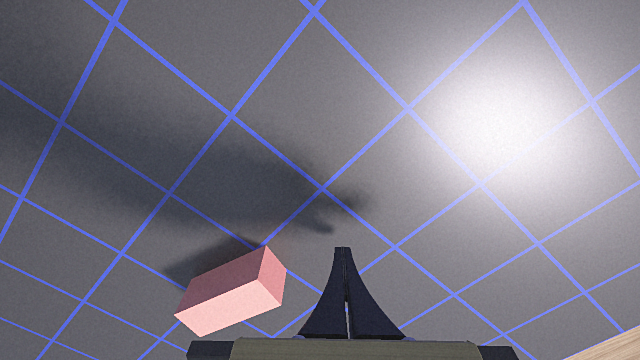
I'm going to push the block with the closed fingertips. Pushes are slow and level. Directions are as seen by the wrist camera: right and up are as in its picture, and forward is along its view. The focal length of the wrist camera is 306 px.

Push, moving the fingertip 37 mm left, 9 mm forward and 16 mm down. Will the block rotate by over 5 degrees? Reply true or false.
false
